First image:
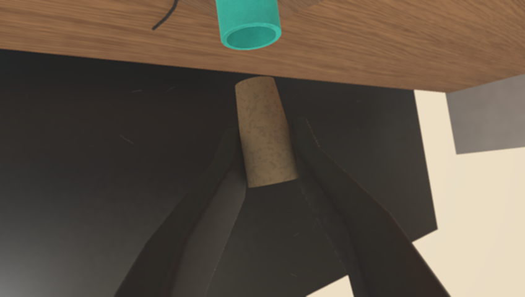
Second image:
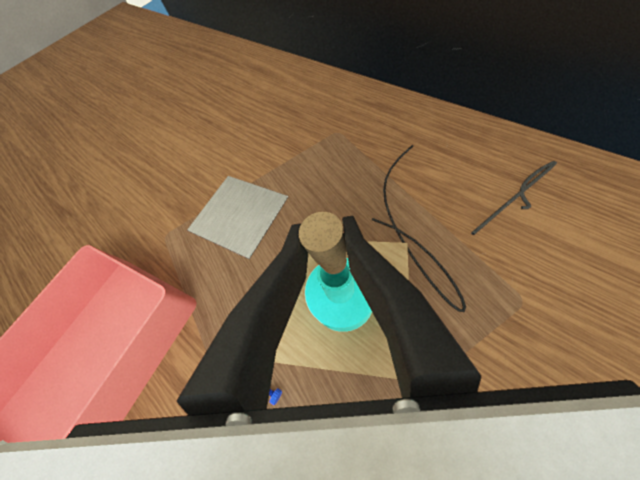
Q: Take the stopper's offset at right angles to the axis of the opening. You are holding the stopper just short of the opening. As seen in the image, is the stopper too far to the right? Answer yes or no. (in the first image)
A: No

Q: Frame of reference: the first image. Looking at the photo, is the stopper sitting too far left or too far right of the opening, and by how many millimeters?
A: Too far left, 1.3 mm

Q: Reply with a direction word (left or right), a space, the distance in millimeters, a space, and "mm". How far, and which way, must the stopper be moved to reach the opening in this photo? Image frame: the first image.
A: right 1.3 mm

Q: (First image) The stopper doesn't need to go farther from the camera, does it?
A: No, it doesn't.

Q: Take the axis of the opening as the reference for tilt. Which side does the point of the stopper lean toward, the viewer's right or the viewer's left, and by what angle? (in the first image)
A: The viewer's left, 3°
